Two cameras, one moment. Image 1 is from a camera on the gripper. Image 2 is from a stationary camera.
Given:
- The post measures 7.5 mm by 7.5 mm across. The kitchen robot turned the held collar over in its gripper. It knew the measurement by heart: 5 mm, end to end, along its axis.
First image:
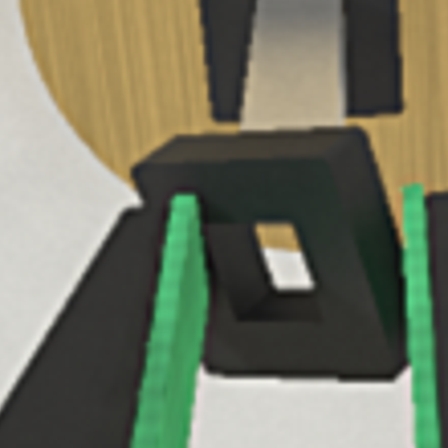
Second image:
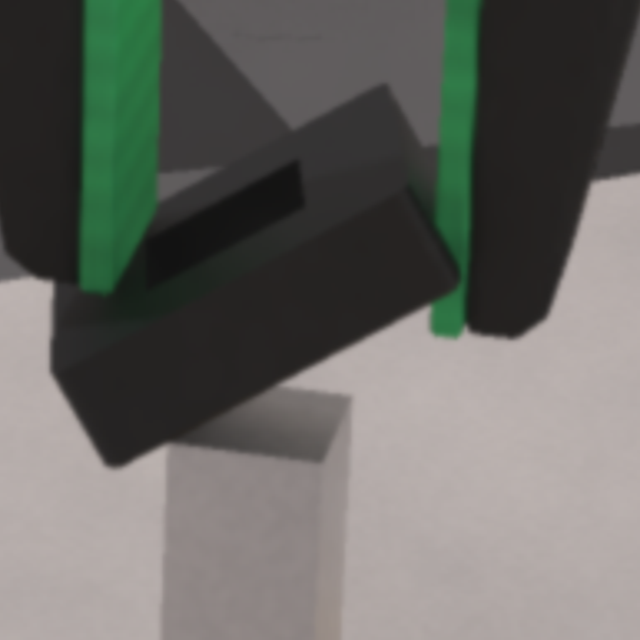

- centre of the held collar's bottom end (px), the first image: (302, 238)
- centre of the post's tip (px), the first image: (291, 183)
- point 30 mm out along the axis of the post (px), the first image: (275, 415)
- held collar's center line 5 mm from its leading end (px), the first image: (265, 270)
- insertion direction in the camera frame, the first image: [-0.11, -0.47, 0.87]
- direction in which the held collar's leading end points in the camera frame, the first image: [0.42, -0.44, 0.79]
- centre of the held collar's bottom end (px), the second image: (279, 320)
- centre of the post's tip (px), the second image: (261, 419)
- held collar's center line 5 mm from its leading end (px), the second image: (228, 231)
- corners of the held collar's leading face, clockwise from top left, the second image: (107, 350), (439, 174), (466, 287), (107, 477)
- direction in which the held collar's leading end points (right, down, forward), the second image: [0.48, 0.84, 0.25]
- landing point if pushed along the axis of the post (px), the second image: (274, 435)
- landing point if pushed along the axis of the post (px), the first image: (304, 199)

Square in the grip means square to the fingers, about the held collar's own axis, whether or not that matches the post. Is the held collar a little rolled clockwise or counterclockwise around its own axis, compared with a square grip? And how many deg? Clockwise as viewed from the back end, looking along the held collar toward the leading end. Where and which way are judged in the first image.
16° counterclockwise

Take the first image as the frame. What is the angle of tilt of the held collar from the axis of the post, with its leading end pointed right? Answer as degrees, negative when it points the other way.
31

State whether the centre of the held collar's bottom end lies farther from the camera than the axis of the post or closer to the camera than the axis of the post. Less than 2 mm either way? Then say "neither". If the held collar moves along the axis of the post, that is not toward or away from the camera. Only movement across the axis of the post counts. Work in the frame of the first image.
neither

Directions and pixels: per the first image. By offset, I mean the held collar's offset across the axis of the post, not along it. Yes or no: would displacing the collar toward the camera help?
Yes

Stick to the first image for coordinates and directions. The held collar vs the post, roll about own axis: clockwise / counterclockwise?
counterclockwise

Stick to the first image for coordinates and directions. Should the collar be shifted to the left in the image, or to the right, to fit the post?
It should be shifted to the left.

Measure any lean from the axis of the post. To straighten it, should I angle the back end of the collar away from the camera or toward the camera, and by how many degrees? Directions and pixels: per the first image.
Toward the camera, 5 degrees

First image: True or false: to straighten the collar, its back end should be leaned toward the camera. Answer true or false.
true

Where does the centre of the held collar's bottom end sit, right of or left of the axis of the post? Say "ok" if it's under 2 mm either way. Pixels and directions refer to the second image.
ok

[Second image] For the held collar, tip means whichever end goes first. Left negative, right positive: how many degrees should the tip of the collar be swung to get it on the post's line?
-31°

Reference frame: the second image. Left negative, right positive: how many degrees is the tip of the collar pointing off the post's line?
31°
